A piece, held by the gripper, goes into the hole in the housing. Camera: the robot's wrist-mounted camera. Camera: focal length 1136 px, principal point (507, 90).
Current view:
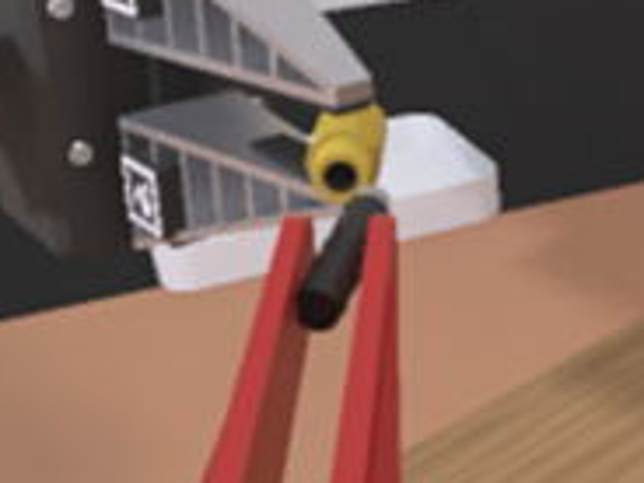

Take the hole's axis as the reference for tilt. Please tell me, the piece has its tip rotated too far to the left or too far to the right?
Too far to the right.
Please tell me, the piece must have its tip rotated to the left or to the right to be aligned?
To the left.
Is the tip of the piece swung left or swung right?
It's swung right.
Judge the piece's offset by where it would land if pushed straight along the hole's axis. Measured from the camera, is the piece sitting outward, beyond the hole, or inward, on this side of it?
Inward
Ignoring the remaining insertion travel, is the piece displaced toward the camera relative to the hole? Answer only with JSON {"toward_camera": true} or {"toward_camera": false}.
{"toward_camera": true}
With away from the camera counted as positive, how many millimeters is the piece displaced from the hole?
-2.0 mm
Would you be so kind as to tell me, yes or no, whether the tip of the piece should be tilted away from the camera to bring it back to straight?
Yes
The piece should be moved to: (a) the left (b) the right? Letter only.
a
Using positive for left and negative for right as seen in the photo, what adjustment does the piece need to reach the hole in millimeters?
+6.4 mm
